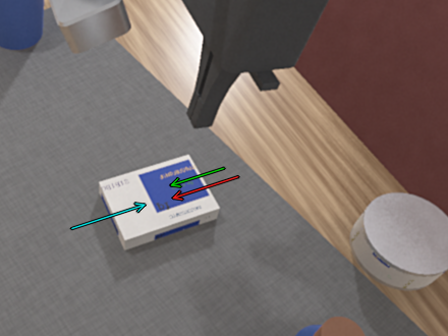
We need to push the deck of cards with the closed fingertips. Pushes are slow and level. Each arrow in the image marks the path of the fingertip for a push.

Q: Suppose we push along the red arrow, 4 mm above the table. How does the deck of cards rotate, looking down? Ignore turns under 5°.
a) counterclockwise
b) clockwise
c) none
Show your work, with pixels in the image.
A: The push goes from (238, 176) to (173, 197).
In the image, it goes mostly left.
The center of mass is at (157, 200).
The push's line passes through the center of mass.
Pushing left, through the center of mass, slides it with almost no turn.
Answer: c
